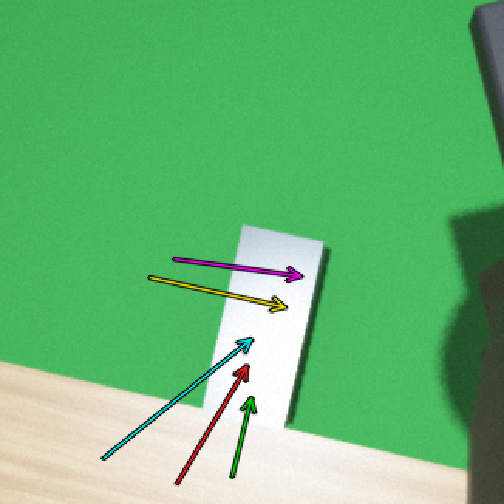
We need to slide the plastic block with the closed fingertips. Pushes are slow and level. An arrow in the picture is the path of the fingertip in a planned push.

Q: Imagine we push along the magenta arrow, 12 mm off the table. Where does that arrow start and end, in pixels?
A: From (174, 259) to (300, 276)

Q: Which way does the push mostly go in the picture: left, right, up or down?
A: right

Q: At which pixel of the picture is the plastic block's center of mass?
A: (266, 328)

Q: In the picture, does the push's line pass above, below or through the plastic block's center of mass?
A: Above it

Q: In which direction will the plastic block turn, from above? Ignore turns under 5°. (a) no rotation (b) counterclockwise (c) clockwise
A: c
